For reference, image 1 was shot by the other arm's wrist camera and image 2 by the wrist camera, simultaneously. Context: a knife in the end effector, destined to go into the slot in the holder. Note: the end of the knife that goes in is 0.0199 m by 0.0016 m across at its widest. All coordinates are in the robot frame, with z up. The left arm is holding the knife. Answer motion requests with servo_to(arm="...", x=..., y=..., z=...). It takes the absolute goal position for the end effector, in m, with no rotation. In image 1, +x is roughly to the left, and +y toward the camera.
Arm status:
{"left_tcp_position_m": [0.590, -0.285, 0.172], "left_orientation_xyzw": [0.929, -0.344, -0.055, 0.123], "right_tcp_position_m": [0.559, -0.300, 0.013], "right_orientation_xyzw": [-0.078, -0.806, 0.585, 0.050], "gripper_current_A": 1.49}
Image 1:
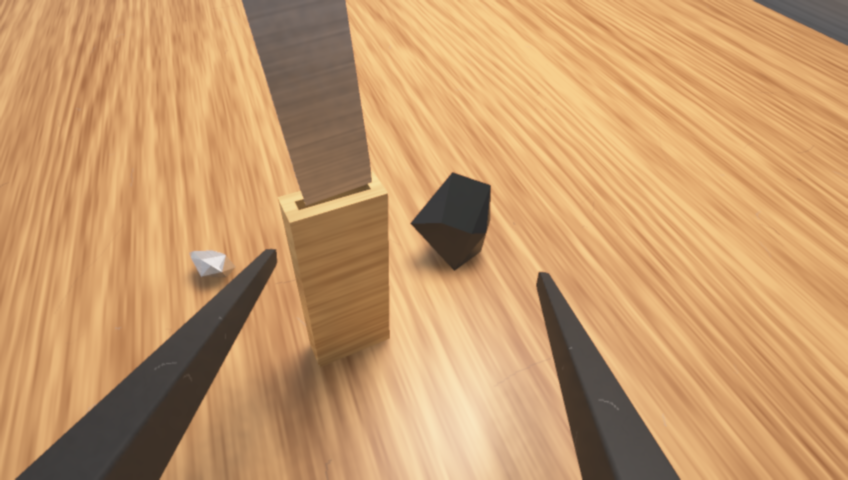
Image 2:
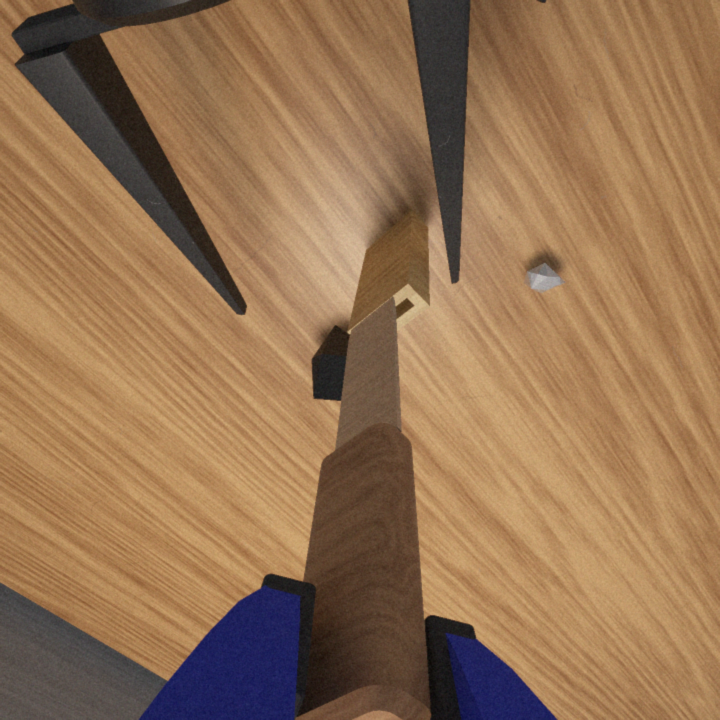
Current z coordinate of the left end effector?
0.172
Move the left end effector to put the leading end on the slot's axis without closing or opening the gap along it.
servo_to(arm="left", x=0.592, y=-0.293, z=0.172)
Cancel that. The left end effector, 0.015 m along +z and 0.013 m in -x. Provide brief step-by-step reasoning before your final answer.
Now at [0.590, -0.285, 0.172]
Move by [-0.013, 0.000, 0.015]
x: 0.590 - 0.013 = 0.577
y: -0.285 + 0.000 = -0.285
z: 0.172 + 0.015 = 0.187
Answer: servo_to(arm="left", x=0.577, y=-0.285, z=0.187)
